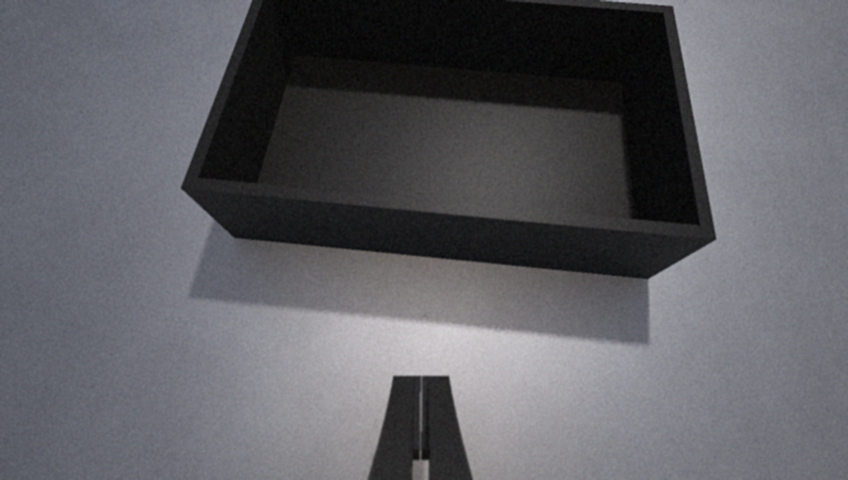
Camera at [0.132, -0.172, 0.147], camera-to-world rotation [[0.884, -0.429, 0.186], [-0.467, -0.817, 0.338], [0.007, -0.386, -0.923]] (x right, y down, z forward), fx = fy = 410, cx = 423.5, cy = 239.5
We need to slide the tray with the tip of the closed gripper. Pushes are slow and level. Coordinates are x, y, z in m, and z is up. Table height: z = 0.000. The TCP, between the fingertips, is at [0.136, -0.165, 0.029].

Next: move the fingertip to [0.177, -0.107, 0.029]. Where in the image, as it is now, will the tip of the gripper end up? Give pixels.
[450, 158]

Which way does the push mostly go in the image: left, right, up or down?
up

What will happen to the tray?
It slides along with almost no turn.

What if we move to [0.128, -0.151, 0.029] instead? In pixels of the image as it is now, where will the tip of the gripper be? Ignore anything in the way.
[373, 347]

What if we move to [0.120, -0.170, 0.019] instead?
[382, 426]
